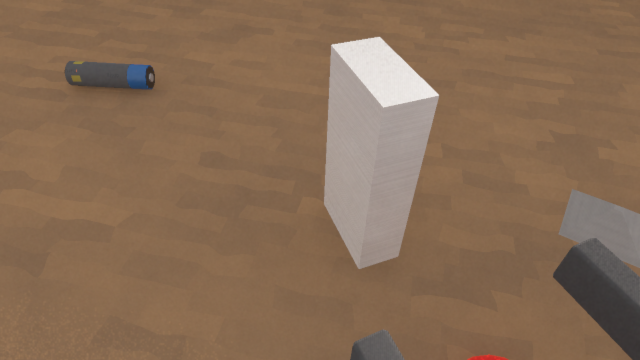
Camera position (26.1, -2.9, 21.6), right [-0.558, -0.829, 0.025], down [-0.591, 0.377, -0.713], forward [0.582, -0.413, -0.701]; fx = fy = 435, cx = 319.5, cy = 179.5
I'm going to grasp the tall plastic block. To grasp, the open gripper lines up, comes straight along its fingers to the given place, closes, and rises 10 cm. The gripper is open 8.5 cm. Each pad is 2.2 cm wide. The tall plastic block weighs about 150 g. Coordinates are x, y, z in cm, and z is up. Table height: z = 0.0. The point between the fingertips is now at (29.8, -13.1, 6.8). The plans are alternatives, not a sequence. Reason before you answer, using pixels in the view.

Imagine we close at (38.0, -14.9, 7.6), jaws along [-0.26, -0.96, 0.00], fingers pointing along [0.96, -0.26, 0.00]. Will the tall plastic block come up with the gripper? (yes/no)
Open fingertips: (298, 165) and (454, 133)
Their height above the table: 7.6 cm
Way in: clear.
The fingers overlap it by 1.7 cm from their tips.
Width at the pads: 2.6 cm
Once gripped, the pads press on it head-on.
Weight: about 150 g
Center of mass: (368, 162)
The pads can hold that.
Answer: yes

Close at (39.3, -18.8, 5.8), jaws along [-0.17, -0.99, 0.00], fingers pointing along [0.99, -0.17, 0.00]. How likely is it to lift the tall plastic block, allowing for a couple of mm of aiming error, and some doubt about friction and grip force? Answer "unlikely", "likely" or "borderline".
Open fingertips: (349, 155) and (472, 120)
Their height above the table: 5.8 cm
Way in: a finger hits the tall plastic block at (381, 186).
Answer: unlikely
